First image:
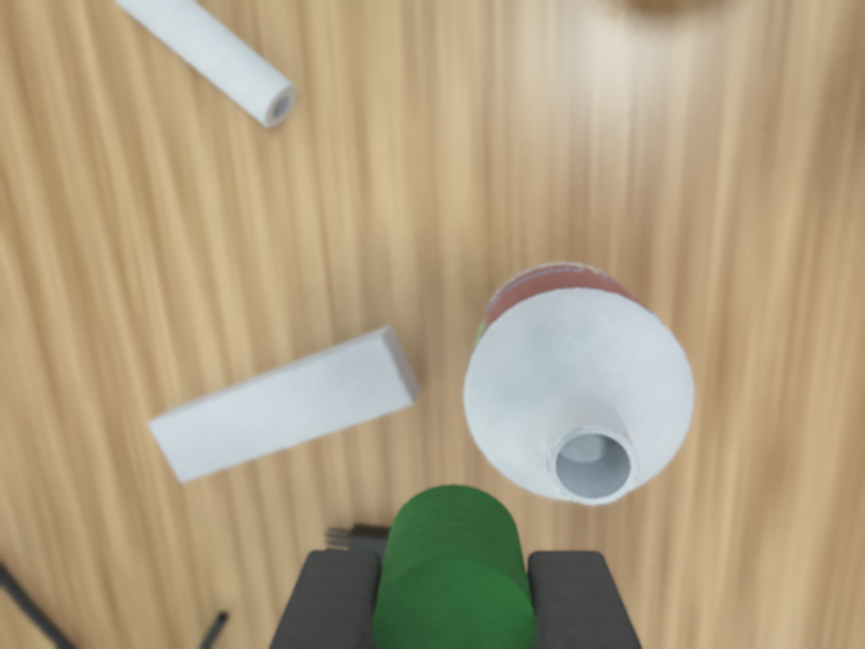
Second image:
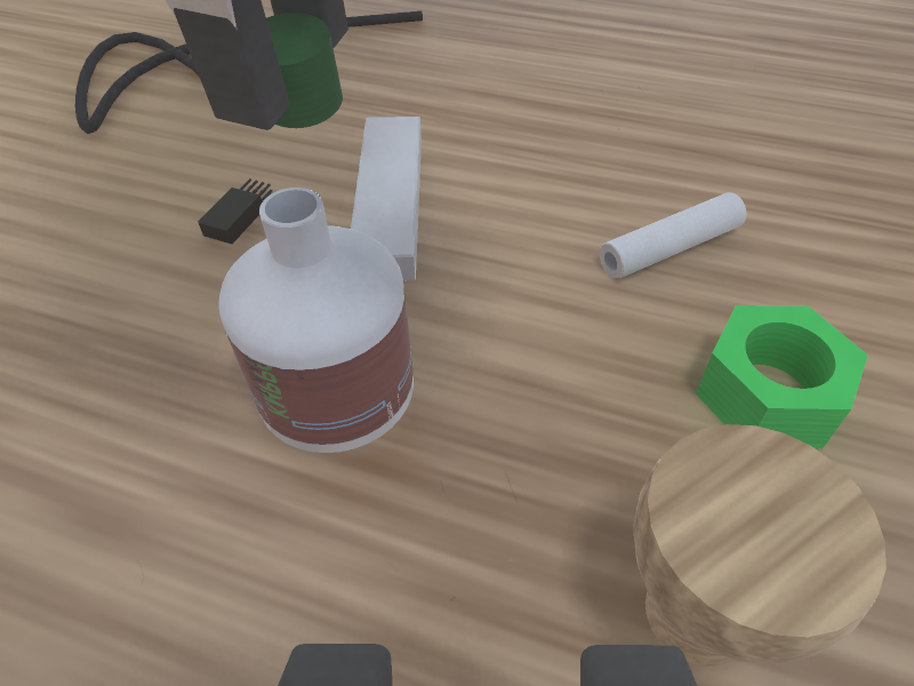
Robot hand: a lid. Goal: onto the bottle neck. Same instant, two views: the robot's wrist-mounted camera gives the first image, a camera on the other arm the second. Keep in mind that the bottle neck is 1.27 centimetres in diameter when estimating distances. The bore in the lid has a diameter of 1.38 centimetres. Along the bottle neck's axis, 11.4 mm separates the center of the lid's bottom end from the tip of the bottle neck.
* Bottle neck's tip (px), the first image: (592, 466)
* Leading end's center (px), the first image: (454, 541)
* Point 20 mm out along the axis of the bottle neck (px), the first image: (619, 565)
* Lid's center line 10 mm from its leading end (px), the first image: (454, 599)
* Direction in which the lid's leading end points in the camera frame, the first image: [0.04, -0.23, 0.97]
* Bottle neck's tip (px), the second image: (291, 206)
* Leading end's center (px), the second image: (302, 102)
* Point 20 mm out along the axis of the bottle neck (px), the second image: (268, 116)
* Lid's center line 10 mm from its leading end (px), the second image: (290, 58)
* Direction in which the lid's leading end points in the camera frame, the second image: [0.03, 0.55, 0.83]
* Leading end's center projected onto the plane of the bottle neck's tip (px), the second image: (311, 149)
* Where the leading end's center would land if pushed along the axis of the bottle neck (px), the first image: (462, 491)

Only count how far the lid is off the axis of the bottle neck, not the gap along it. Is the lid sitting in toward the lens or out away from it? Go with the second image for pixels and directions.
out

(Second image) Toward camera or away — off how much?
18.1 mm away from the camera.

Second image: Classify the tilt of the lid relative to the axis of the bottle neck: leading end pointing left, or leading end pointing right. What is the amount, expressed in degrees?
Right, 2.7°

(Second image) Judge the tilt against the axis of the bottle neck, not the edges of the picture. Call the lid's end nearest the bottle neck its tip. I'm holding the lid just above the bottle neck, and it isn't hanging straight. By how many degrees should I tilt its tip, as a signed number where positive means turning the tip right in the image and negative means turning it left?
-2.7°

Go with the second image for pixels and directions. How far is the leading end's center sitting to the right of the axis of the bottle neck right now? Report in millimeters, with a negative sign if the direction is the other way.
6.7

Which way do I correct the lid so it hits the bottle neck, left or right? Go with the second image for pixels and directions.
left

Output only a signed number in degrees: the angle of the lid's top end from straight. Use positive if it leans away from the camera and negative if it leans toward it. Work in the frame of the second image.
-6.3

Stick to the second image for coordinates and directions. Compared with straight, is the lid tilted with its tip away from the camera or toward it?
It's tilted with its tip away from the camera.

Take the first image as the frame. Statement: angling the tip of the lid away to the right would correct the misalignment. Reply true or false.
true
